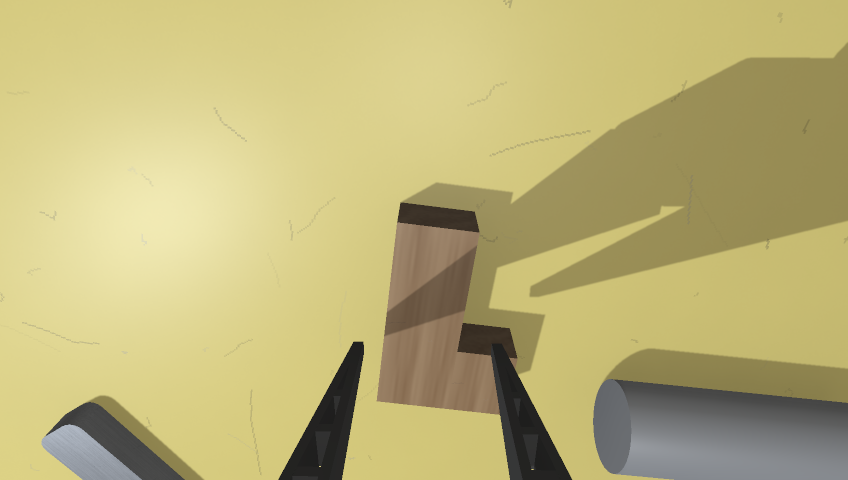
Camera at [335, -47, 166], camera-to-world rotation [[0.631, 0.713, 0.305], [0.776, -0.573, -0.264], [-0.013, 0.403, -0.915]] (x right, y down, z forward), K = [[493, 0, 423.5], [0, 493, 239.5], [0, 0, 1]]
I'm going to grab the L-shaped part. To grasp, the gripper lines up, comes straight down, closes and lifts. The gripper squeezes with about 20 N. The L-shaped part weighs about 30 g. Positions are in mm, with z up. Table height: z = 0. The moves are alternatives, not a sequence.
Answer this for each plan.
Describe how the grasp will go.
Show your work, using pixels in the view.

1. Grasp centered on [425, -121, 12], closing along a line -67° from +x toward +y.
Open fingertips: [402, 396] and [456, 312]
Their height above the table: 12 mm
Way in: a finger hits the L-shaped part at [461, 325].
Answer: A finger hits the L-shaped part on the way in.

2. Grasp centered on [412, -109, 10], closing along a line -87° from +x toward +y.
Open fingertips: [388, 348] and [476, 279]
Their height above the table: 10 mm
Way in: a finger hits the L-shaped part at [381, 359].
Answer: A finger hits the L-shaped part on the way in.

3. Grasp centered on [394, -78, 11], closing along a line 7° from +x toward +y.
Open fingertips: [422, 190] and [512, 274]
Their height above the table: 11 mm
Way in: clear.
The fingers overlap it by 8 mm from their tips.
They meet a corner or a slope.
That's too steep for friction to hold.
Answer: It slips out as the fingers close.
